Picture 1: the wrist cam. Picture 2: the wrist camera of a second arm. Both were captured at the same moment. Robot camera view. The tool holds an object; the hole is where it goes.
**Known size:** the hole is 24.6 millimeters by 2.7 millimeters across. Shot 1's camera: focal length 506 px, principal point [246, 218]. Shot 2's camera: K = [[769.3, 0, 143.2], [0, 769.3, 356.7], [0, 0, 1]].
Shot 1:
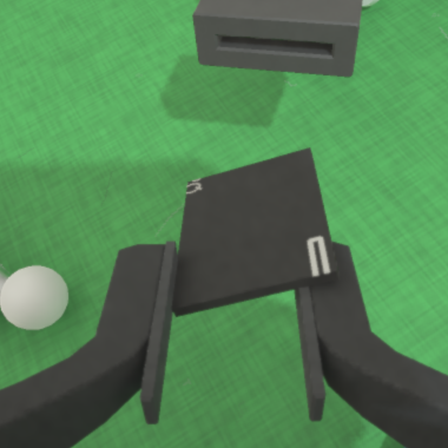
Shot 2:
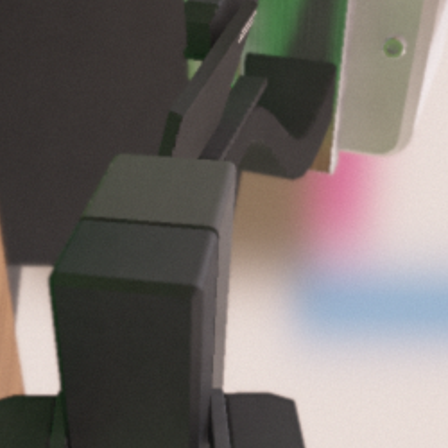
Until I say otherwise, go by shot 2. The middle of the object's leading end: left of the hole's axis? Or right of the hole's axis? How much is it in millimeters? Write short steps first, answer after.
Leading end at [158, 179], hole at [173, 297]
Gap along the axis ≈ 29.3 mm
Pushed straight in, it lands at [111, 289]
Its miss has a component of 61.6 px left
Scale that way ≈ 8.65 px/mm
Offset = 61.6 / 8.65 = 7.1 mm
=> Left, 7.1 mm

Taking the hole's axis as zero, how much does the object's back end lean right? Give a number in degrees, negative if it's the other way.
+8

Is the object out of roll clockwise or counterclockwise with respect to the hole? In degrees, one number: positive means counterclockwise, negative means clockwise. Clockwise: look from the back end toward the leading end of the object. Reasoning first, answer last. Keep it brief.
Across its leading end, its midline runs from [152, 176] to [165, 182]
Matched to the hole, that would run from [151, 178] to [165, 180]
So it's rolled about 17° counterclockwise
=> +17

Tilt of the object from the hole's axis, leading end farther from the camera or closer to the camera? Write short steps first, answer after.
Leading end at [158, 179]
30 mm back along its center line: [228, 71]
If it were straight, that would be at [190, 105]
The difference has a component of 48.0 px closer to the camera
At about 5.81 px/mm, that's 48.0 / 5.81 = 8.3 mm
Its back end leans asin(8.3 / 30) = 16° that way, so its leading end points farther from the camera
=> Farther

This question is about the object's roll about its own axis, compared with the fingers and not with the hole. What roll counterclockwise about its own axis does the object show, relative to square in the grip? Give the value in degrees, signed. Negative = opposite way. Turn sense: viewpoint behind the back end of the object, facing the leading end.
+17
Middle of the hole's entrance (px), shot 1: [273, 46]
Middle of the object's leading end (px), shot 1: [249, 168]
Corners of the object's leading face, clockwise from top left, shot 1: [187, 181], [310, 146], [312, 156], [191, 189]
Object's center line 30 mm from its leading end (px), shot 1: [253, 284]
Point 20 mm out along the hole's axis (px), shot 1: [255, 105]
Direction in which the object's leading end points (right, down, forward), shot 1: [-0.01, -0.62, 0.78]
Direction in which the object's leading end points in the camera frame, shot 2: [-0.40, 0.73, -0.56]
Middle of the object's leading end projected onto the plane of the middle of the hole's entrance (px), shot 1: [275, 76]

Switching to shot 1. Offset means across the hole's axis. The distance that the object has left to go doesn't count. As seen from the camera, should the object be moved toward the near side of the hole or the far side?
near
